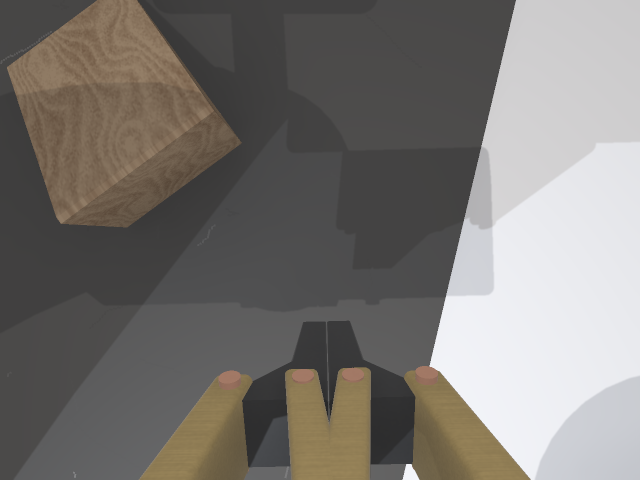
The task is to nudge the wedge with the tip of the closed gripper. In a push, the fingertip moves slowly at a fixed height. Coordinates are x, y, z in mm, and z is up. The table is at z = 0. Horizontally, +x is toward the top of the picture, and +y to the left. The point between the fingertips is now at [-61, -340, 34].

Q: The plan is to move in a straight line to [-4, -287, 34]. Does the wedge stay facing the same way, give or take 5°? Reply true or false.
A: true

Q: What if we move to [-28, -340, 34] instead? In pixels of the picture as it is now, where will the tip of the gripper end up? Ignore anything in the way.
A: [327, 227]

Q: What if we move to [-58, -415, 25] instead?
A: [584, 331]
